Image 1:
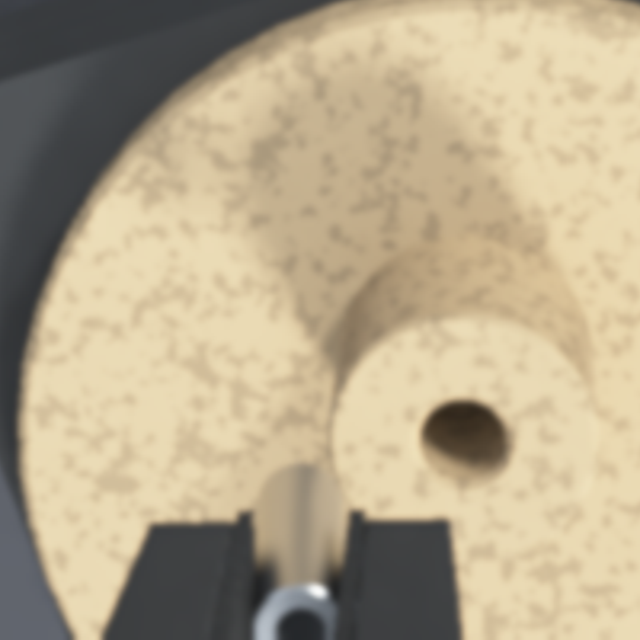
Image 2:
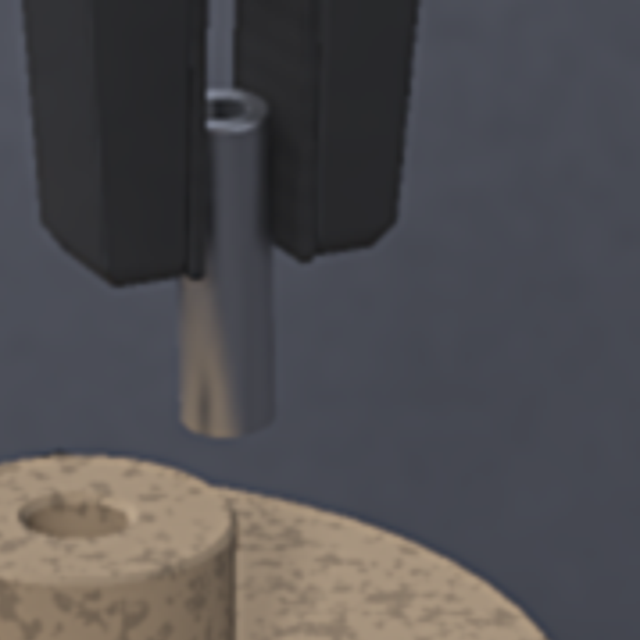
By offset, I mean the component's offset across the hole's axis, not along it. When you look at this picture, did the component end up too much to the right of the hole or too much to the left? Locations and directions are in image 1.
left
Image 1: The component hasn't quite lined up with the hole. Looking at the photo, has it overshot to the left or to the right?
It has overshot to the left.
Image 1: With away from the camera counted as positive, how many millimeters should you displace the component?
-4 mm
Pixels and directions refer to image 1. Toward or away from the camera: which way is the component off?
Away from the camera
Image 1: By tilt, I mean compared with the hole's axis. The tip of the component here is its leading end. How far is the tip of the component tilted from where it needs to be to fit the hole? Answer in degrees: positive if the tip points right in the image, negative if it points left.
-4°
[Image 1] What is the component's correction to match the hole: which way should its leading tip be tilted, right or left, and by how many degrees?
Right, 4 degrees
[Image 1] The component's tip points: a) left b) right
a
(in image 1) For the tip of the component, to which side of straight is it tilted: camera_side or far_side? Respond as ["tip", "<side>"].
["tip", "far_side"]
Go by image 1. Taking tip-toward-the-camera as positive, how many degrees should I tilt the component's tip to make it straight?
6 degrees
